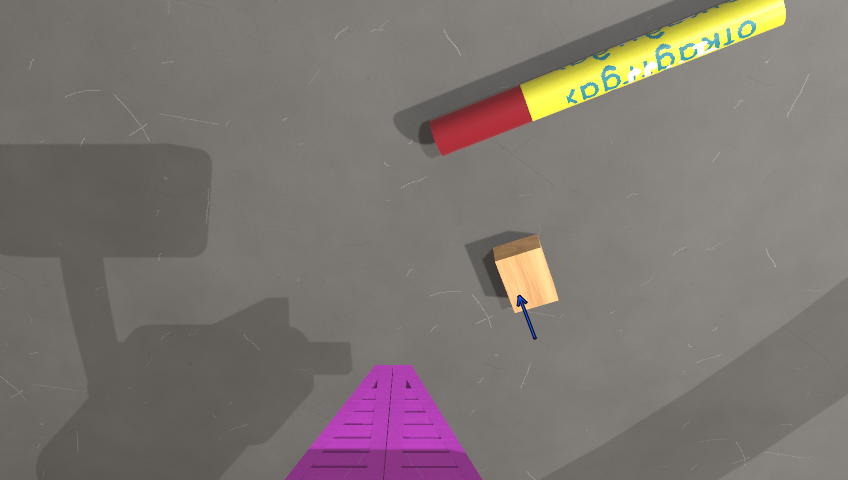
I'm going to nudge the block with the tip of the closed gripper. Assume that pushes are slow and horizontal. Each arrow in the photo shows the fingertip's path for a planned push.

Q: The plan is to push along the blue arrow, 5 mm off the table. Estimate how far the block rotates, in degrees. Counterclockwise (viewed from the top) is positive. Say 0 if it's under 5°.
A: -13
